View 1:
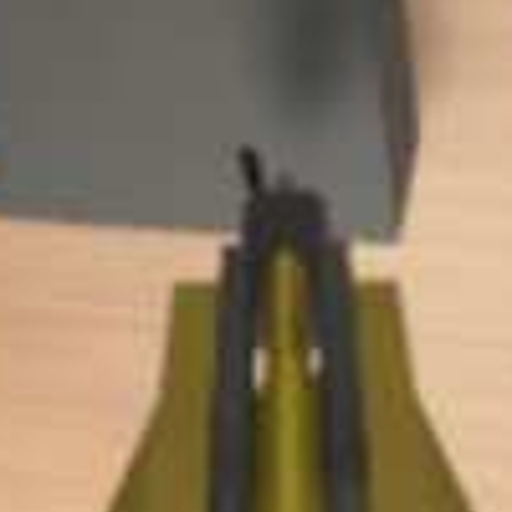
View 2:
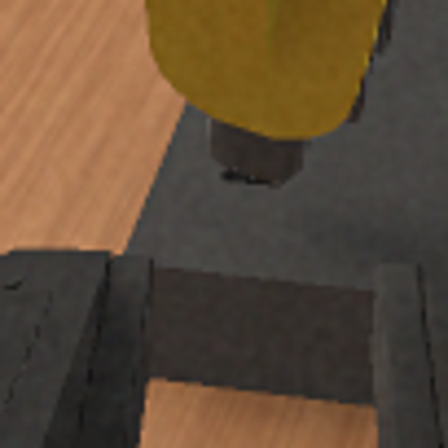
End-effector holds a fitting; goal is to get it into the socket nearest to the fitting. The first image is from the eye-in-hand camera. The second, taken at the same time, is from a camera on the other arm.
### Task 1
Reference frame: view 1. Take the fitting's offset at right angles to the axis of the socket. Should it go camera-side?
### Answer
No.
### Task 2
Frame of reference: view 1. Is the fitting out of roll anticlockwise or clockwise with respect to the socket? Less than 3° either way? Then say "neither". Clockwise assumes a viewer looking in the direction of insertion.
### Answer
clockwise
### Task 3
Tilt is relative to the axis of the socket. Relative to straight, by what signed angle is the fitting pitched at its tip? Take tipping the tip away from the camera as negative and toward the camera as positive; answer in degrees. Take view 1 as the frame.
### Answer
-15°
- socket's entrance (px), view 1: (252, 171)
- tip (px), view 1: (284, 199)
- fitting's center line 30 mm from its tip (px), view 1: (287, 424)
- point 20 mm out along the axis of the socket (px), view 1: (200, 332)
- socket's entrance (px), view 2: (253, 176)
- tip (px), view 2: (256, 169)
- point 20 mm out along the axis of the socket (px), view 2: (237, 9)
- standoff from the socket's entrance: 5 mm
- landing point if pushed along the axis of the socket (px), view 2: (260, 210)
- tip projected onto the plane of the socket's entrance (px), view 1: (295, 161)
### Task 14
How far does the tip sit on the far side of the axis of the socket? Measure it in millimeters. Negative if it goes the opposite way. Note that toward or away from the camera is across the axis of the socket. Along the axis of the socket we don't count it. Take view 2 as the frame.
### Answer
-5
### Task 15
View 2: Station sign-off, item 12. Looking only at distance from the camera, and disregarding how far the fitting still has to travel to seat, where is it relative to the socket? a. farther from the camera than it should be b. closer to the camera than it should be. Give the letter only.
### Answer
b
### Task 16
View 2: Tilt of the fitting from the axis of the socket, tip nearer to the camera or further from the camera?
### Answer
further
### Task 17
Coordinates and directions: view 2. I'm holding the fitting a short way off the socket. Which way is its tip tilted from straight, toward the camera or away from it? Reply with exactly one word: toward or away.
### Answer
away
